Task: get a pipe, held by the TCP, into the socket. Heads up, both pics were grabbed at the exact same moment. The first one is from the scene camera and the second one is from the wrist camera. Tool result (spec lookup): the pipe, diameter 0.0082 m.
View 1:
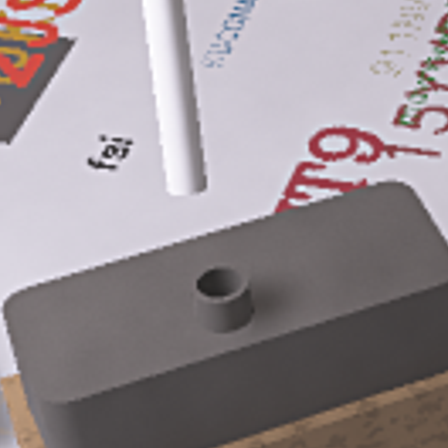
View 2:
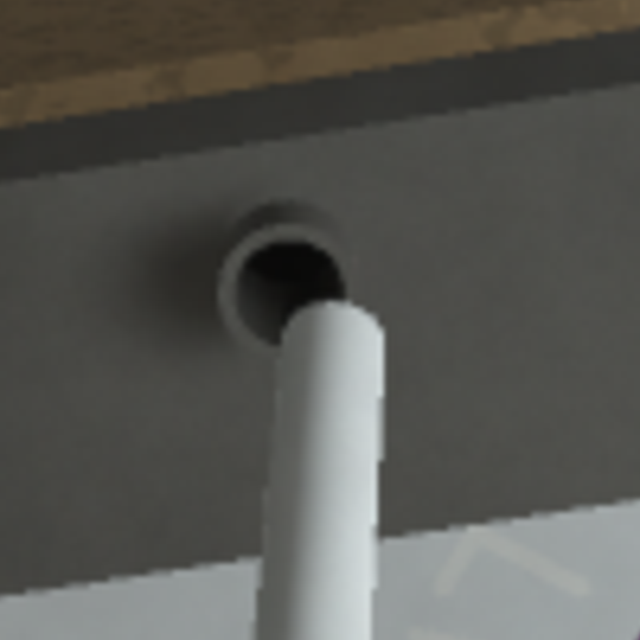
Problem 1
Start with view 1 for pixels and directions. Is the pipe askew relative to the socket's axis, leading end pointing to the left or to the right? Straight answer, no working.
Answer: Left
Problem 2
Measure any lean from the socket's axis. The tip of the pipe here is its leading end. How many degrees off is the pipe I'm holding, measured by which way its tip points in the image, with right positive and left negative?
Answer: -3°
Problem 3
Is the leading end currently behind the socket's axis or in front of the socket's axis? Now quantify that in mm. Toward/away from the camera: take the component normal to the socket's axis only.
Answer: In front, 4 mm
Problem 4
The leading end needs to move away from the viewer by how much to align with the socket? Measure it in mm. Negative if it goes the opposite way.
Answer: 4
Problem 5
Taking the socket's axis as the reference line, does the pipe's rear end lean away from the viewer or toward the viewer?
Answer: Away
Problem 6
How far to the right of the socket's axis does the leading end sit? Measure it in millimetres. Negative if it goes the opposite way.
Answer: -3
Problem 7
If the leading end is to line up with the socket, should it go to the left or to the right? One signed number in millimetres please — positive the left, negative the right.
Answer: -3
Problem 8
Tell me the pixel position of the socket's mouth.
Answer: x=219, y=282
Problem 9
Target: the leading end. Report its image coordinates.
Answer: x=188, y=188
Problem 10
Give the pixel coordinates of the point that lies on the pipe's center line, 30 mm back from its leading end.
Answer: x=170, y=53
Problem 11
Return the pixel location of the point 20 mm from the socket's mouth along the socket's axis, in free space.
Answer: x=207, y=216
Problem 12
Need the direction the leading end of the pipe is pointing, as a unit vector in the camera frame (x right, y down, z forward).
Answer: [0.03, 0.91, 0.42]
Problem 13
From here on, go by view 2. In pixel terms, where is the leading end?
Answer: x=333, y=344
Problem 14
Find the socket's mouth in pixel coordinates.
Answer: x=289, y=293
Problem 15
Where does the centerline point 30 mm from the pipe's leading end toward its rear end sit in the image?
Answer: x=315, y=589
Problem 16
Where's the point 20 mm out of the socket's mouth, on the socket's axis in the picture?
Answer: x=291, y=352
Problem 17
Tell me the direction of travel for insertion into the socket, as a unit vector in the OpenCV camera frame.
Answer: [-0.02, -0.32, 0.95]
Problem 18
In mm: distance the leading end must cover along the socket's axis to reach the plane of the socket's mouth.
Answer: 32 mm
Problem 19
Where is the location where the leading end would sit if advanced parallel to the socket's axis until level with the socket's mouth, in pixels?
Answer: x=325, y=250
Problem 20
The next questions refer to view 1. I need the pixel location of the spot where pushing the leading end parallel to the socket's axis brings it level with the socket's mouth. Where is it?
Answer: x=208, y=297
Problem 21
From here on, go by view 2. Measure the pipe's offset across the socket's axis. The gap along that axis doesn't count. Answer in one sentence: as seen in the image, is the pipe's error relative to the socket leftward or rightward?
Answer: Its error is rightward.
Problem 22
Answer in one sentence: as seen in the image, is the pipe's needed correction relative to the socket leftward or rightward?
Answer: Its needed correction is leftward.
